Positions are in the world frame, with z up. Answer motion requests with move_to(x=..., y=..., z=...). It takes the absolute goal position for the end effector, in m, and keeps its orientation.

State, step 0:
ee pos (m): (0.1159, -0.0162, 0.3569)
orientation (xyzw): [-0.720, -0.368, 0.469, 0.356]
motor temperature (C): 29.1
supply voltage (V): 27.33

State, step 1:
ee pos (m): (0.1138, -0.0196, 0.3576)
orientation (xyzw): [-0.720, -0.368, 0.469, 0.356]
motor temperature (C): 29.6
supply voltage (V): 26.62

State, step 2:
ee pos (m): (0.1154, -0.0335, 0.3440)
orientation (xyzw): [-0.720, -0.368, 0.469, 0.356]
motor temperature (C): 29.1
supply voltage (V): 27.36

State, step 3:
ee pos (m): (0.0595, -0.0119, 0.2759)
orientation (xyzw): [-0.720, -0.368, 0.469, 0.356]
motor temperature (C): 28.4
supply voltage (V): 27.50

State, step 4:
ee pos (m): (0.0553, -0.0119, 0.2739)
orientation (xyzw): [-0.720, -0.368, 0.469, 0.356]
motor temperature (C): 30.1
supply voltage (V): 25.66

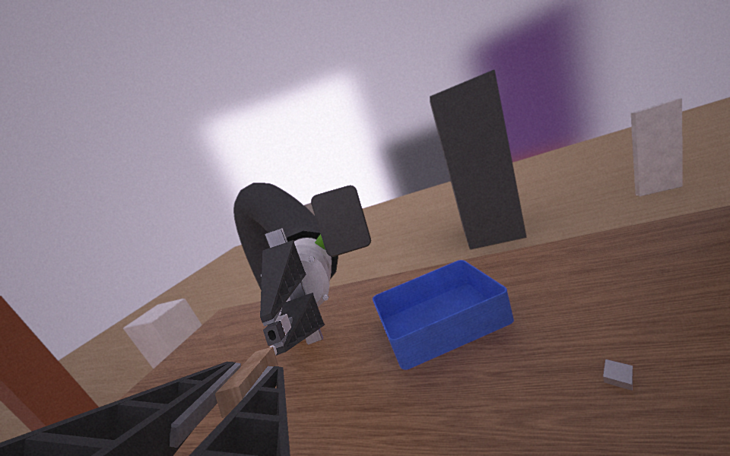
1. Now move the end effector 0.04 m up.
move_to(x=0.0553, y=-0.0119, z=0.3139)
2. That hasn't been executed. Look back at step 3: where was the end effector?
(0.0595, -0.0119, 0.2759)
